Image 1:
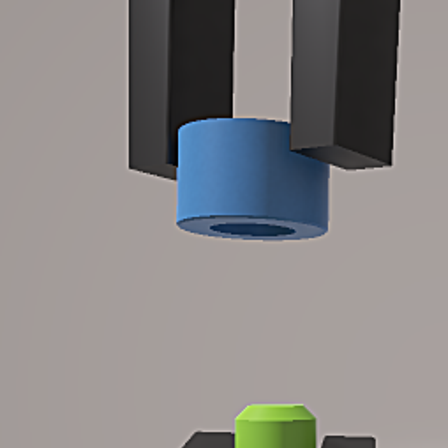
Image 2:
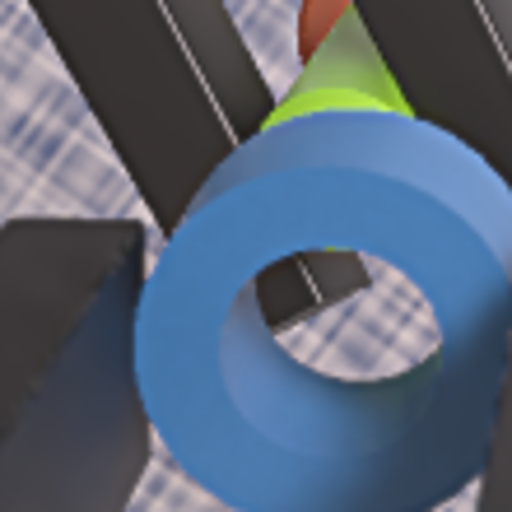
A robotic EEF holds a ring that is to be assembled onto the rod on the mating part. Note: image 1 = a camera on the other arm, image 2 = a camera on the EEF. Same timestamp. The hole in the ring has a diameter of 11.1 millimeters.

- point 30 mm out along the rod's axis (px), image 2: (261, 304)
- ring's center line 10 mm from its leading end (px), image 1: (254, 153)
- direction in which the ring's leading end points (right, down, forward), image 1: [-0.02, 1.00, -0.02]
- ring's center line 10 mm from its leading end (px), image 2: (336, 340)
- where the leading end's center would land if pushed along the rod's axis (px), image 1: (253, 404)
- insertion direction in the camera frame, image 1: [0.00, 1.00, 0.02]
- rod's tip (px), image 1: (276, 405)
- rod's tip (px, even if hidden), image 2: (332, 176)
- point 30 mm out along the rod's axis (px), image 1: (275, 171)
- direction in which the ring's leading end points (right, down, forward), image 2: [-0.05, -0.25, 0.97]

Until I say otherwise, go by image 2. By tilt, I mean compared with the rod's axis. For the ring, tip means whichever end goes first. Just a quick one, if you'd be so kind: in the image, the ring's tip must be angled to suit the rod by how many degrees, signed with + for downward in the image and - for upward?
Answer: +2°

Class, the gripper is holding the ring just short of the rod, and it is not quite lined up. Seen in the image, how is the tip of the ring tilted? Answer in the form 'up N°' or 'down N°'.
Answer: up 2°
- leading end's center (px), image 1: (253, 229)
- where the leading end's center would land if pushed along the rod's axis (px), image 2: (400, 187)

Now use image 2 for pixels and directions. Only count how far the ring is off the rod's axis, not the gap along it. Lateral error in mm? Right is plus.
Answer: 4 mm
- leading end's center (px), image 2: (358, 282)

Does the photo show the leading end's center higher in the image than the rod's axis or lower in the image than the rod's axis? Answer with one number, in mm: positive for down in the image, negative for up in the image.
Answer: 1

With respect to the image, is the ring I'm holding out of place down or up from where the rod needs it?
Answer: down

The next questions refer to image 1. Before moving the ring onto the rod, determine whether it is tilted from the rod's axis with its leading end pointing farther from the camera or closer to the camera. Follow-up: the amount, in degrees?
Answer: 2 deg closer

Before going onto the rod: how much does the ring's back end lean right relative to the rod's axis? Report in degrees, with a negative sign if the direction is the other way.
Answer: 1

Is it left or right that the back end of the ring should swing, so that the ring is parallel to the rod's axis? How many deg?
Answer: 1 deg left
